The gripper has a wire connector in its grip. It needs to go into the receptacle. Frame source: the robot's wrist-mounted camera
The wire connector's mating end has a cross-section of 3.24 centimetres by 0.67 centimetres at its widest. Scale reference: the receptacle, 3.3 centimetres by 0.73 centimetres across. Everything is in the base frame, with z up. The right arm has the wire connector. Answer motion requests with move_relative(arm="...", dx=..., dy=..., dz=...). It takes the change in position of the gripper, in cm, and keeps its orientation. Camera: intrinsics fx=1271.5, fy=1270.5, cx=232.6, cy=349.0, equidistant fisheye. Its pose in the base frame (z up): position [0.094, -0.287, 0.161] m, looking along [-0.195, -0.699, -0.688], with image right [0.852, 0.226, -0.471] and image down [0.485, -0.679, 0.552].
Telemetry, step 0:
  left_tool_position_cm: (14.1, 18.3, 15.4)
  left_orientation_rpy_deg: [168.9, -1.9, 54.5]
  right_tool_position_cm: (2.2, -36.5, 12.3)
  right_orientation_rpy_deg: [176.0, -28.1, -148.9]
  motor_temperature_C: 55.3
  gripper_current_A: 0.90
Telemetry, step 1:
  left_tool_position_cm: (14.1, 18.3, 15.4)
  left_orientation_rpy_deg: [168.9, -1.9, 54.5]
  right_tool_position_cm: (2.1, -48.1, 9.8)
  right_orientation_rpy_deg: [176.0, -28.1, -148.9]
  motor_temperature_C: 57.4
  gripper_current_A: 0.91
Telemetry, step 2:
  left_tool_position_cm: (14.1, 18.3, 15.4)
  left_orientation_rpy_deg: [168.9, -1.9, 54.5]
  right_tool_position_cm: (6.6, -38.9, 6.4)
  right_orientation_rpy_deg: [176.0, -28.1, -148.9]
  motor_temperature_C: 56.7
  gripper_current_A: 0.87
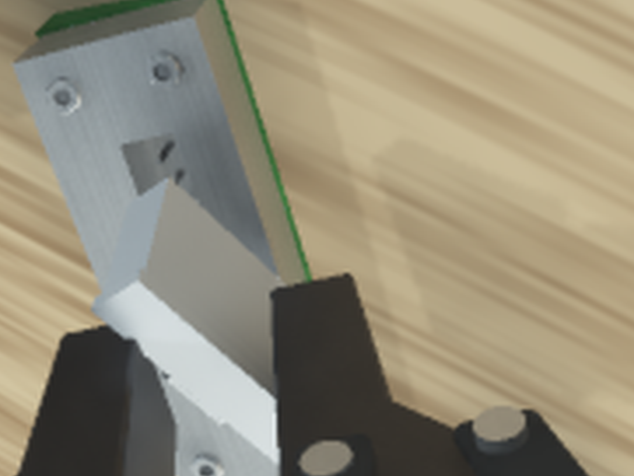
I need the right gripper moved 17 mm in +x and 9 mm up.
move_relative(arm="right", dx=1.7, dy=0.0, dz=0.9)
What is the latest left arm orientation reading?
[168.9, -1.9, 54.5]
